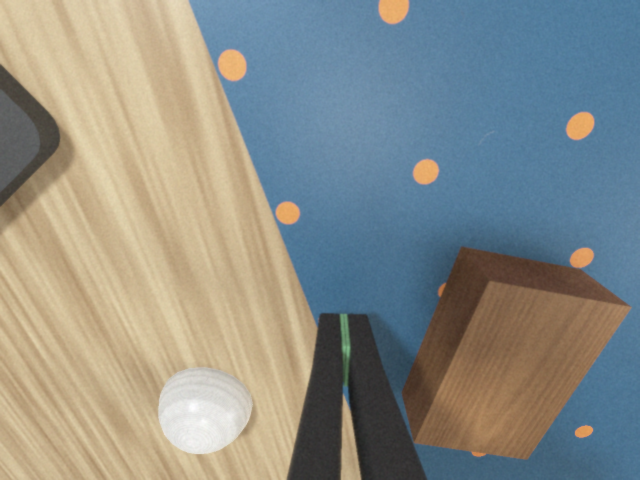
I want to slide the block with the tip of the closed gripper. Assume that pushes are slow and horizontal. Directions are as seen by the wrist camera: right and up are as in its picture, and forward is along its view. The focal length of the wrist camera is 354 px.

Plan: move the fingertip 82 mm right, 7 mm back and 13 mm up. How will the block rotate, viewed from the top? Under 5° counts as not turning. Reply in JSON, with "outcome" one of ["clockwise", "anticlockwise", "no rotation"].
{"outcome": "clockwise"}

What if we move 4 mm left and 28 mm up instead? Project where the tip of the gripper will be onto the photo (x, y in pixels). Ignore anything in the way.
[331, 262]

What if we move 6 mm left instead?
[328, 332]
